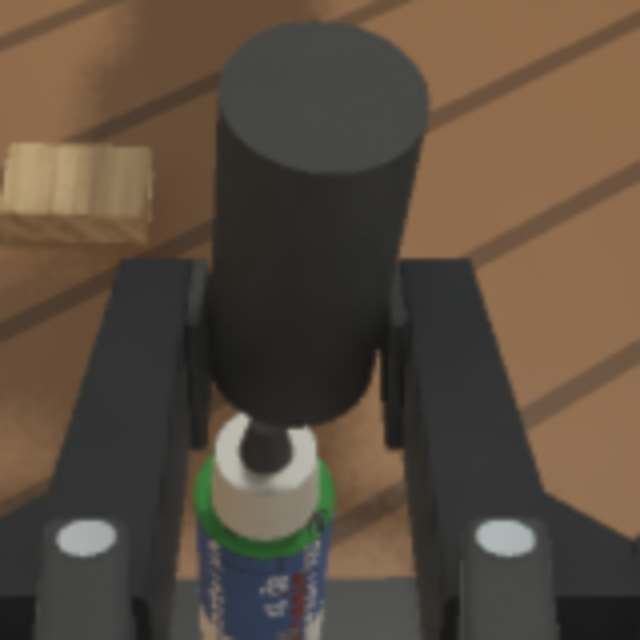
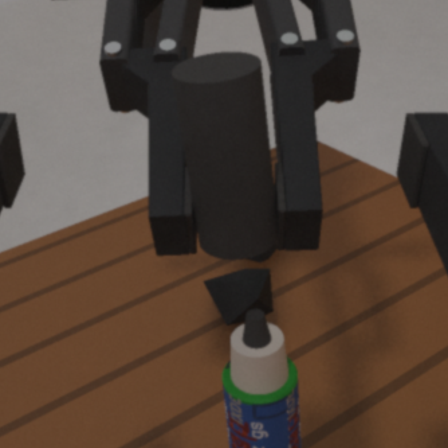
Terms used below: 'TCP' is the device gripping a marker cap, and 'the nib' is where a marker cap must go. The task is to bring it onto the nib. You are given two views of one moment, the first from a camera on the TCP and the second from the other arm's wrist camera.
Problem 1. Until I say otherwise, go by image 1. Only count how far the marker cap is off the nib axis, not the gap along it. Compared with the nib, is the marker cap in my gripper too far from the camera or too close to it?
It's too close to the camera.
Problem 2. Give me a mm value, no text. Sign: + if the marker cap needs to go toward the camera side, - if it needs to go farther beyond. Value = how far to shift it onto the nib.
-4
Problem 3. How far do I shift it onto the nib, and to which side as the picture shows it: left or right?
3 mm to the left
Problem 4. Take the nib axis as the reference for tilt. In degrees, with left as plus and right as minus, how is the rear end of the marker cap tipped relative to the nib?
-2.3°
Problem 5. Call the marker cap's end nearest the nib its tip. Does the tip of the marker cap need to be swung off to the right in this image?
Yes.
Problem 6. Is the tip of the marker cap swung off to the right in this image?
No.
